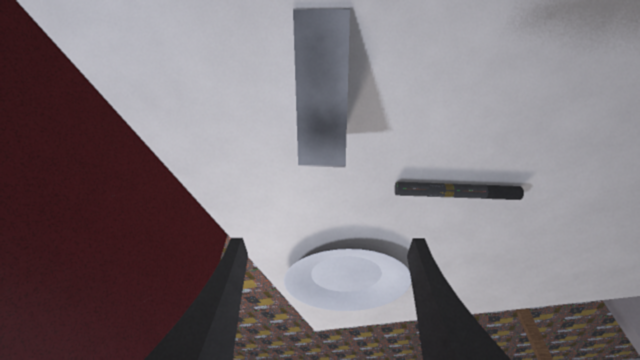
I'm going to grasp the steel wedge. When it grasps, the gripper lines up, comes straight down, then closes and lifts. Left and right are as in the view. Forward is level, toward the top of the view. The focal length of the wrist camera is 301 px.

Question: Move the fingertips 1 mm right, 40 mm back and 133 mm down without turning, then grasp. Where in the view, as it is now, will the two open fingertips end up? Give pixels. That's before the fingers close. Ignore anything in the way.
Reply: [287, 133] and [367, 132]

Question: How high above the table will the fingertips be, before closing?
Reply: 47 mm

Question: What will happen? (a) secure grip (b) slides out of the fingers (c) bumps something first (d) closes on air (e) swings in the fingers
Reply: d

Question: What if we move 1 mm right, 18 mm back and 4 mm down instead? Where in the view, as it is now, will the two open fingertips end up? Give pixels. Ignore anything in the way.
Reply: [257, 261] and [402, 262]

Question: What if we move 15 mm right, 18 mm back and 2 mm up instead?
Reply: [285, 273] and [436, 274]

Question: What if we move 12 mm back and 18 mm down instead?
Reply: [257, 227] and [396, 227]
